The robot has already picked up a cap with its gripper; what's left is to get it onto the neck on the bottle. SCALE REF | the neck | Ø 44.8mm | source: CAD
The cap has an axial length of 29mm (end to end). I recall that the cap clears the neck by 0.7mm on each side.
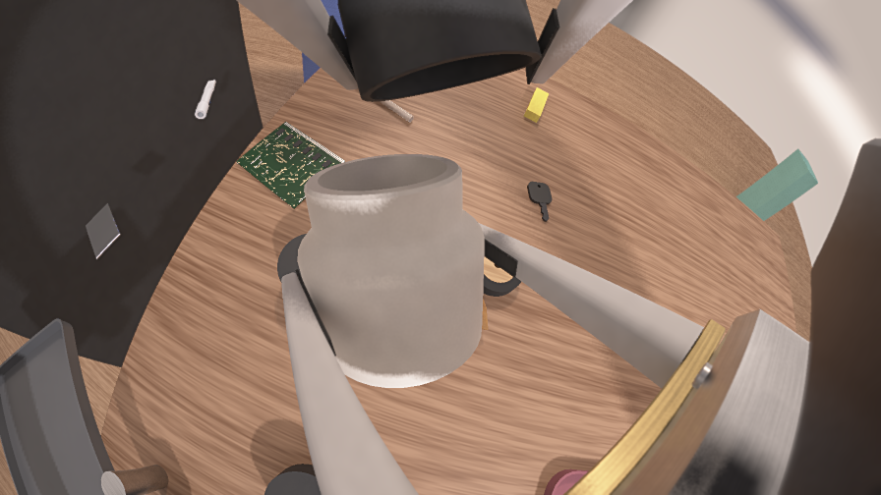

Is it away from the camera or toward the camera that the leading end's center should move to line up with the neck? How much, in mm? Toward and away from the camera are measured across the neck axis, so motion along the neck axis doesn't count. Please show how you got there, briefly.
Leading end at [451, 77], neck at [382, 170]
Gap along the axis ≈ 25.0 mm
Pushed straight on, it lands at [453, 161]
Its miss has a component of 3.7 px away from the camera
Scale that way ≈ 0.81 px/mm
Offset = 3.7 / 0.81 = 4.6 mm
So: Toward, 4.6 mm

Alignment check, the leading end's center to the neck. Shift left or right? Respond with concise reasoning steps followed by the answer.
Leading end at [451, 77], neck at [382, 170]
Gap along the axis ≈ 25.0 mm
Pushed straight on, it lands at [453, 161]
Its miss has a component of 72.2 px right
Scale that way ≈ 3.49 px/mm
Offset = 72.2 / 3.49 = 20.7 mm
So: Left

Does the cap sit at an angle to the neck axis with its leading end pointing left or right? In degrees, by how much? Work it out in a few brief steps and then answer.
Leading end at [451, 77]
20 mm back along its center line: [434, 14]
If it were straight, that would be at [449, 9]
The difference has a component of 14.0 px left
At about 3.61 px/mm, that's 14.0 / 3.61 = 3.9 mm
Its tail end leans asin(3.9 / 20) = 11° that way, so its leading end points right
So: Right, 11 deg

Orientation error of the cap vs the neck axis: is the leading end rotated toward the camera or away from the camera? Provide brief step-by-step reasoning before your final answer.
If it were straight, the cap would be seen about 91° from end-on
It's seen about 99° from end-on
Its tail end leans 99 - 91 = 8° away from the camera, so its leading end points toward the camera
So: Toward

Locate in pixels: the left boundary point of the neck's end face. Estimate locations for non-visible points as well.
[309, 178]

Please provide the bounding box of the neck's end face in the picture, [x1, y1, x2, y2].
[306, 154, 458, 195]

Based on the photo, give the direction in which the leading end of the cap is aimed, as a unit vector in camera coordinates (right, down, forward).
[0.24, 0.91, 0.35]

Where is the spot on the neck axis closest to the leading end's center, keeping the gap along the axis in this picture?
[374, 81]
